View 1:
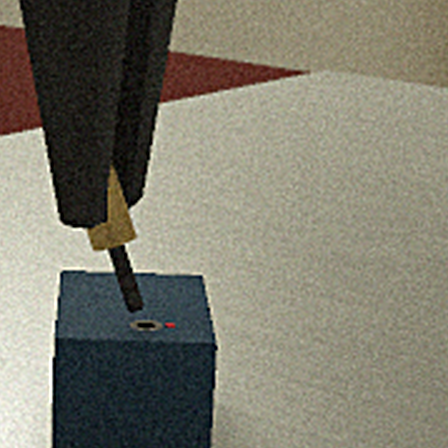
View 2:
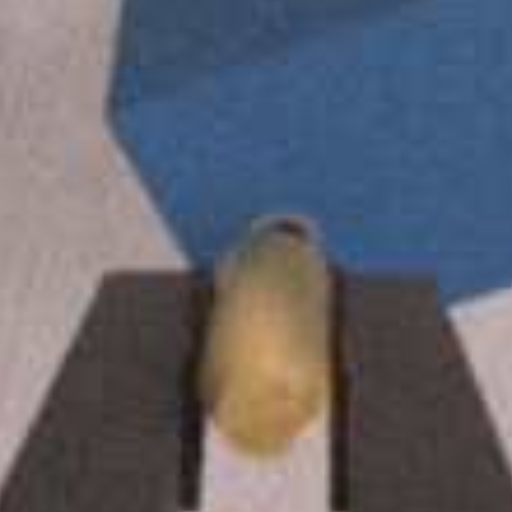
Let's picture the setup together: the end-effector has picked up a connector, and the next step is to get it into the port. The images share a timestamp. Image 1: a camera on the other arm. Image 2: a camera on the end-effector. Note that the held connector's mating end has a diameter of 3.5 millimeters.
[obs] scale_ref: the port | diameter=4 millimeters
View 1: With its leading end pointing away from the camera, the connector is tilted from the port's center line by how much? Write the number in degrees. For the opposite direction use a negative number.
-8
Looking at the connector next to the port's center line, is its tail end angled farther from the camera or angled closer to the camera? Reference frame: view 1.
farther
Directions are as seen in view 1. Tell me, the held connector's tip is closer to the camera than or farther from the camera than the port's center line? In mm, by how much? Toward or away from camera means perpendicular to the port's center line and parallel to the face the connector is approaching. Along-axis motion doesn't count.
closer, 0.1 mm
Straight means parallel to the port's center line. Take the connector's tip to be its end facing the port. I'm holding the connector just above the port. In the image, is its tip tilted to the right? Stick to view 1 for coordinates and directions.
Yes
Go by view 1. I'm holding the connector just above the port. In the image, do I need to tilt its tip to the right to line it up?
No
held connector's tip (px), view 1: (136, 310)
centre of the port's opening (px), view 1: (146, 325)
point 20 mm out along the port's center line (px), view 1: (150, 229)
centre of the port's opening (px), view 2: (285, 239)
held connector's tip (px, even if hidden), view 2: (275, 242)
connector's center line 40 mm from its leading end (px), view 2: (264, 380)
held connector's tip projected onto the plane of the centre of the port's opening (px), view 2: (276, 222)
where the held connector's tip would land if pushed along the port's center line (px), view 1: (135, 325)
